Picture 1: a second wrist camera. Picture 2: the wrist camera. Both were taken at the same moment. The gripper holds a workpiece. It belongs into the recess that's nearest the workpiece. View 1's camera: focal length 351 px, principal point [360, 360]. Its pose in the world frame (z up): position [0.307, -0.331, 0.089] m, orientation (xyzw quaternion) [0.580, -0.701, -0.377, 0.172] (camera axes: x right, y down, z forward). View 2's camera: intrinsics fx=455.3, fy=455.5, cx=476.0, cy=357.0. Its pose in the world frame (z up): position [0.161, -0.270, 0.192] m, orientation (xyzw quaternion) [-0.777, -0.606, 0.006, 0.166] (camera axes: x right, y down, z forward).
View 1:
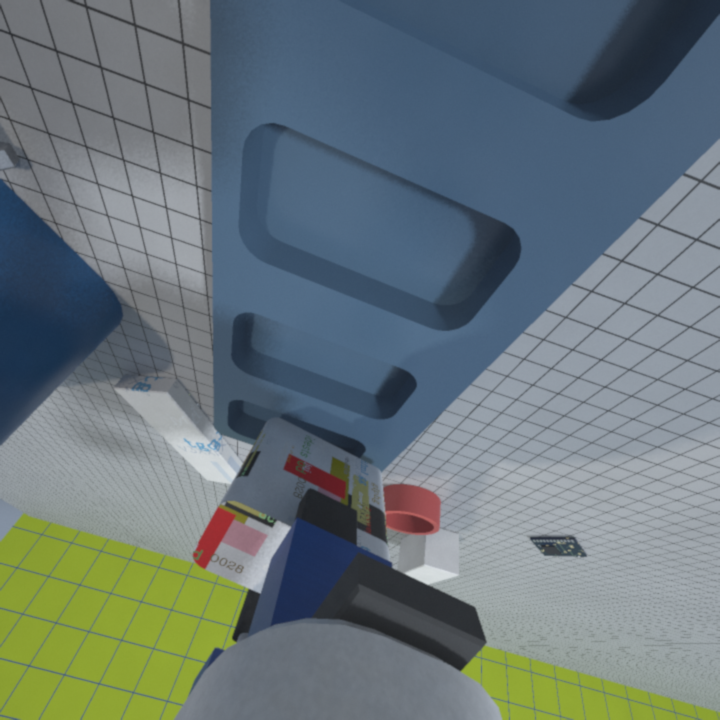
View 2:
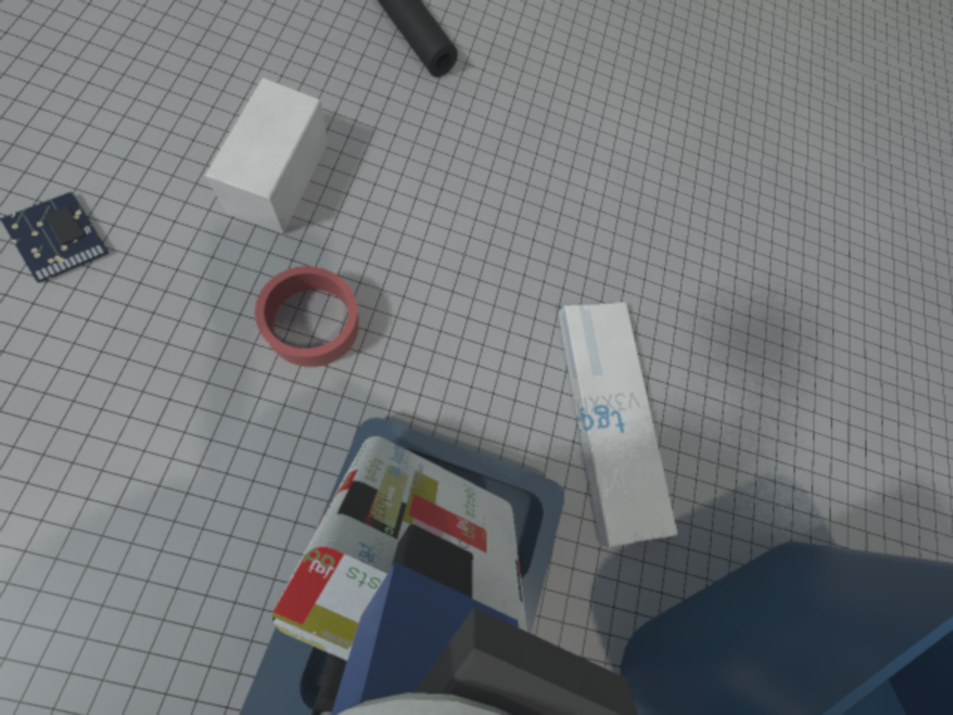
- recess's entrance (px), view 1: [294, 437]
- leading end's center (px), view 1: [315, 466]
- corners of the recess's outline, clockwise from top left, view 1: [228, 395], [371, 444], [349, 471], [226, 430]
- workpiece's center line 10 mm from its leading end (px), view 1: [312, 479]
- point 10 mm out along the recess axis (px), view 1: [287, 456]
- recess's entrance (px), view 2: [457, 514]
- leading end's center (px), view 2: [427, 500]
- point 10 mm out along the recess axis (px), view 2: [461, 516]
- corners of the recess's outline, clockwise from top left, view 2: [392, 442], [548, 497], [524, 588], [357, 532]
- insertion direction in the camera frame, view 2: [-0.19, 0.27, 0.94]
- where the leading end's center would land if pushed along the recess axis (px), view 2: [424, 499]
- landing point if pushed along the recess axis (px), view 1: [321, 447]
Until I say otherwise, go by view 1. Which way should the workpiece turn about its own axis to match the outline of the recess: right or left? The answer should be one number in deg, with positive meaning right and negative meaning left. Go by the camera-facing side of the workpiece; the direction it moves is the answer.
-8
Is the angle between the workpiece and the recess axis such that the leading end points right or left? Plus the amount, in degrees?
left, 1 degree
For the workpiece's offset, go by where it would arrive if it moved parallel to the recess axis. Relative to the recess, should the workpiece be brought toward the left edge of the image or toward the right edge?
It should be brought toward the left edge.
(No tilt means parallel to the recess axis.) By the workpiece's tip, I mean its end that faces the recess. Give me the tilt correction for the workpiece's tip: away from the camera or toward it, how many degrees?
Toward the camera, 34°
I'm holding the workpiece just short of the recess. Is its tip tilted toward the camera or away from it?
Away from the camera.
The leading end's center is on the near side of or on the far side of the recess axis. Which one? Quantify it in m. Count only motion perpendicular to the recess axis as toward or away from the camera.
far side, 0.0021 m
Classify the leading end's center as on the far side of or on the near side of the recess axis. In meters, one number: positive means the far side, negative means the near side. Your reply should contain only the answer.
0.0021
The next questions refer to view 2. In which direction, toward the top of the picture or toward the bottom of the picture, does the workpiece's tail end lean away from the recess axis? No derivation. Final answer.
down
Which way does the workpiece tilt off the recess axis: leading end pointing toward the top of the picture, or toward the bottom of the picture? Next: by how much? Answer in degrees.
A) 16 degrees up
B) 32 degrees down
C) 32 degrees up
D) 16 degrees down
C
